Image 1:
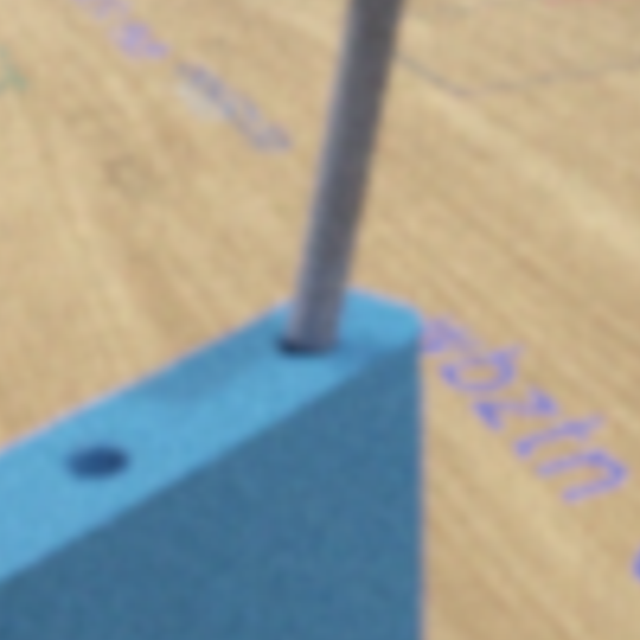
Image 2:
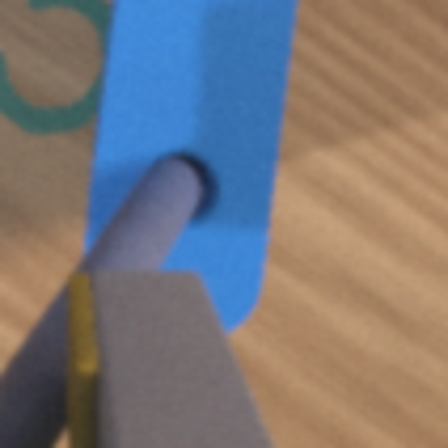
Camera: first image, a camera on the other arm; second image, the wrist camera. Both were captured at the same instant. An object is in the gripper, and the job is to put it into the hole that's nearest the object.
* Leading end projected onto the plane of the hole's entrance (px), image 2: [169, 184]
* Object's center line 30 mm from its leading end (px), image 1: [357, 101]
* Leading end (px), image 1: [312, 333]
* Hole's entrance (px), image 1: [307, 342]
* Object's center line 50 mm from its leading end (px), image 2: [45, 381]
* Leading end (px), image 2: [170, 188]
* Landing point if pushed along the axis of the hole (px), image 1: [313, 346]
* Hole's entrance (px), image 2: [180, 189]
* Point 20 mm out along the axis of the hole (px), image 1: [299, 187]
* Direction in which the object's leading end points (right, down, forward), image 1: [-0.17, 0.90, 0.39]
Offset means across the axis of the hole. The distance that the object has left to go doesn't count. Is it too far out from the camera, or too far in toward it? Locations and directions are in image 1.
Too far in toward the camera, 1.0 mm.
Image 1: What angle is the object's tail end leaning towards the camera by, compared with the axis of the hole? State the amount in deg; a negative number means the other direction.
5
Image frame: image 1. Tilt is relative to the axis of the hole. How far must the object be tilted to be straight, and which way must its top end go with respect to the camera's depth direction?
5 degrees, top end away from the camera
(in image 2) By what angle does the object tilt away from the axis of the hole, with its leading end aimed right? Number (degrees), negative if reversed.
12
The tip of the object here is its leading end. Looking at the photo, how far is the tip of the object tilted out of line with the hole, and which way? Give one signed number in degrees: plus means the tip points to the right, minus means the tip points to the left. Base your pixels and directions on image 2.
12°
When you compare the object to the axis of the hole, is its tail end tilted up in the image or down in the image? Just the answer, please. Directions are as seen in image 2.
Down
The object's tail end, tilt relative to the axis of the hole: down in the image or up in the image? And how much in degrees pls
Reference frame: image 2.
Down, 3 degrees
